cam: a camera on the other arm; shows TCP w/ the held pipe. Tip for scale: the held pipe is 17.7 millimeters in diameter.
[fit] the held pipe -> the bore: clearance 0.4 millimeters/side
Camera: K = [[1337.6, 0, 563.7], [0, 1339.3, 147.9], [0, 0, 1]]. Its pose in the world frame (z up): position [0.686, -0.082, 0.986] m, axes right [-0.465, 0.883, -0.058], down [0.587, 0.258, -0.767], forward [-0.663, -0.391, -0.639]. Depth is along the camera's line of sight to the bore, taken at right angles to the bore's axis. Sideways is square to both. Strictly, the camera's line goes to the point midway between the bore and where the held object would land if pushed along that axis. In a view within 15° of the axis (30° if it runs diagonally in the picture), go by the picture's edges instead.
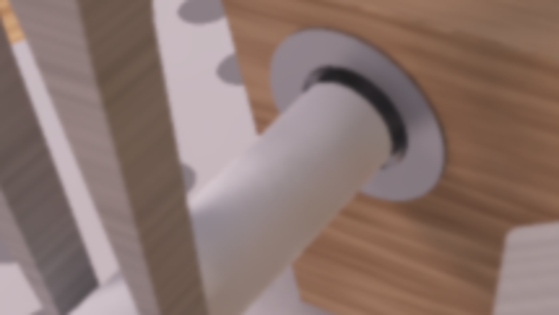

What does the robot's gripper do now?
It's lined up and straight, so slide it straight in.
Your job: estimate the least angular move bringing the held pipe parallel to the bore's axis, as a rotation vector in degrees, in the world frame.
[0, 0, 0]
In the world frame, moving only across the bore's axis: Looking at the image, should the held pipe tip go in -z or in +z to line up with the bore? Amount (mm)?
0 mm
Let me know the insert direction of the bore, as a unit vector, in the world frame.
[-1.00, 0.00, 0.00]
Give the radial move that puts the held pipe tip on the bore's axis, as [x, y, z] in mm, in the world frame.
[0.0, 0.0, 0.0]
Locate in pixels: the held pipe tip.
(346, 126)
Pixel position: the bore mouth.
(354, 118)
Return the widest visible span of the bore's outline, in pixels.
109
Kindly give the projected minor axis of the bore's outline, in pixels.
65
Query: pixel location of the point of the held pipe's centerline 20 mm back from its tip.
(274, 199)
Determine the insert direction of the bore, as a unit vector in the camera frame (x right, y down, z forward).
[0.46, -0.59, 0.66]
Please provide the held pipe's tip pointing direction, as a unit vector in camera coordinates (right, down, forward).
[0.46, -0.59, 0.66]
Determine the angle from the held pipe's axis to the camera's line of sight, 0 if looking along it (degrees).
54
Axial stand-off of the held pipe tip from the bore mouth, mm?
2 mm
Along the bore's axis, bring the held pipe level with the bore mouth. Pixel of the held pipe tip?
(354, 118)
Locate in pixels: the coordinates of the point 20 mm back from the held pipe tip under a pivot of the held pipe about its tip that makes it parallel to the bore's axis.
(274, 199)
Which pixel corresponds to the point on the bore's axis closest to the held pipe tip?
(346, 126)
